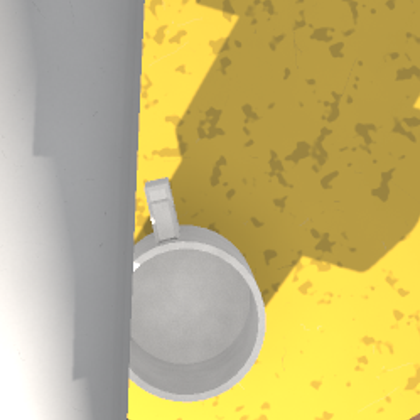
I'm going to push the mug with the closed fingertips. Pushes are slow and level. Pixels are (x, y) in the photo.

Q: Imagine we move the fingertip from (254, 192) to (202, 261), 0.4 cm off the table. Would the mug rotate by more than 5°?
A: No
